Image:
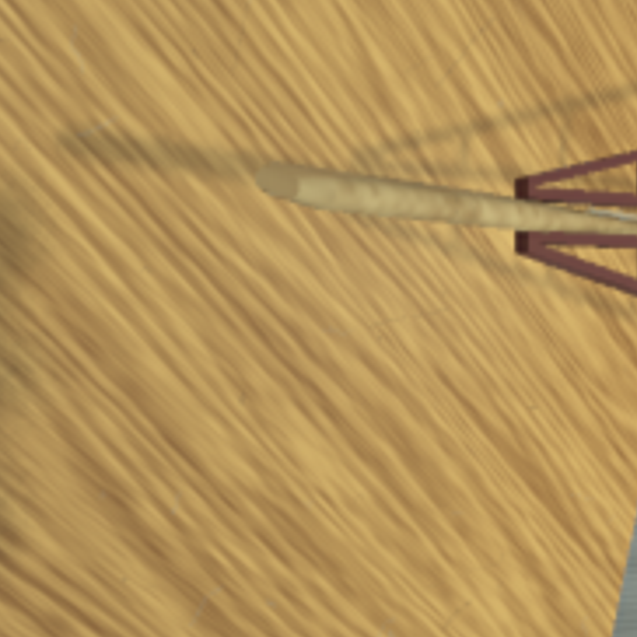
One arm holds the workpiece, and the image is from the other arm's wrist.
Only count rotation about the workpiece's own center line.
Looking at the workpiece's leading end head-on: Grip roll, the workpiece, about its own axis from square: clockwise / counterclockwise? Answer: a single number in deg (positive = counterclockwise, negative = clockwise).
-15
